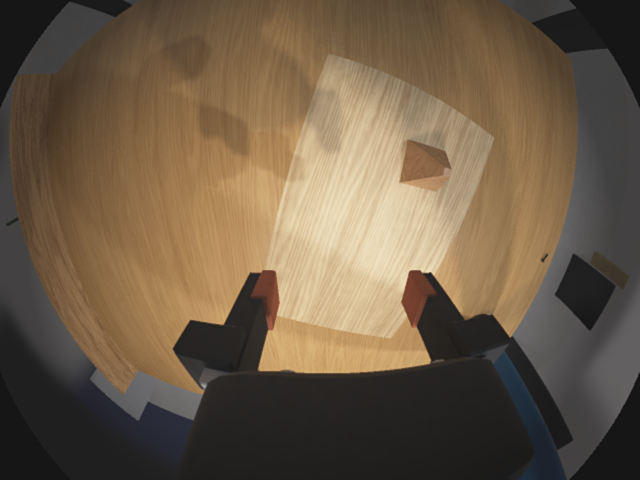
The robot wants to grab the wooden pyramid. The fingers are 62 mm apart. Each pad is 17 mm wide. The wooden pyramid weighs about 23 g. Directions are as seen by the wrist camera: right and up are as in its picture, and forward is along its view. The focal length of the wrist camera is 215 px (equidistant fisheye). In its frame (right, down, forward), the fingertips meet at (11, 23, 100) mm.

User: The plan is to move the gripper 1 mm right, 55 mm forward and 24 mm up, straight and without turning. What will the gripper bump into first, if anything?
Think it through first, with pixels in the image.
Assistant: Path of the gripper's tip: (343, 288) to (336, 238)
Height above the table: 124 mm to 64 mm
Nothing is in the way.
Answer: Nothing

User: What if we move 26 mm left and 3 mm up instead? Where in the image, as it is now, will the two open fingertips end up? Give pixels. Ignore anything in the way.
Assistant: (229, 280) and (354, 284)

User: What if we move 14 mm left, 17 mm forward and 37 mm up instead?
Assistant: (259, 214) and (370, 215)
